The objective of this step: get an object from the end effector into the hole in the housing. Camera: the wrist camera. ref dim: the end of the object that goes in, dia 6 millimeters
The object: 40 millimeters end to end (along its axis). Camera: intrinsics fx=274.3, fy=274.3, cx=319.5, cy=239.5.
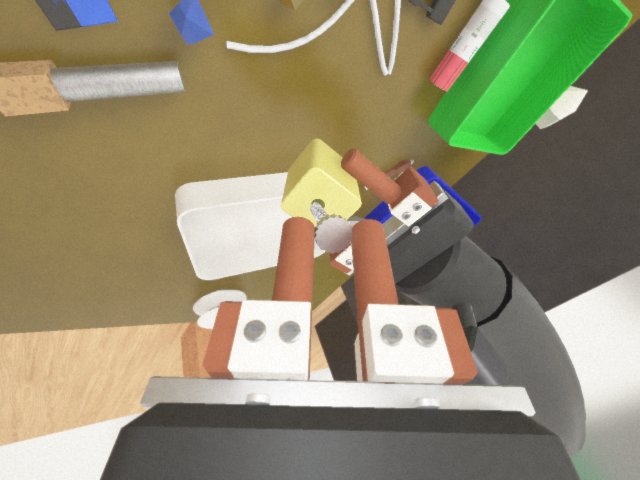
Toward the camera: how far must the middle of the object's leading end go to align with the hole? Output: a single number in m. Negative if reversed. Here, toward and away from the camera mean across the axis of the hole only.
-0.002
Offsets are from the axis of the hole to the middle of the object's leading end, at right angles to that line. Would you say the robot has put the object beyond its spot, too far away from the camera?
No
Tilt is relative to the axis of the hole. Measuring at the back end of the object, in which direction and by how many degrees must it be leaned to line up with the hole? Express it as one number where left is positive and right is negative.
+11°
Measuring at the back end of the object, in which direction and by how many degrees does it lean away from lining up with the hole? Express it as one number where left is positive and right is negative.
-11°
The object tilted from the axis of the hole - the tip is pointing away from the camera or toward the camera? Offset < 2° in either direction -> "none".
Away
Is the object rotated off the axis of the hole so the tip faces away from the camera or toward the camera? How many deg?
18° away
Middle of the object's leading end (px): [315, 208]
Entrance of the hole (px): [317, 205]
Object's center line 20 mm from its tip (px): [323, 219]
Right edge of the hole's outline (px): [325, 205]
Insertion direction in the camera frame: [0.01, -0.63, 0.77]
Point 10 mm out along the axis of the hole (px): [317, 216]
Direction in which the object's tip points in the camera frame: [-0.19, -0.36, 0.92]
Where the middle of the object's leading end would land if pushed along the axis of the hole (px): [315, 202]
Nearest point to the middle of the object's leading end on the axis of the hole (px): [317, 211]
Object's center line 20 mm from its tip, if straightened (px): [314, 232]
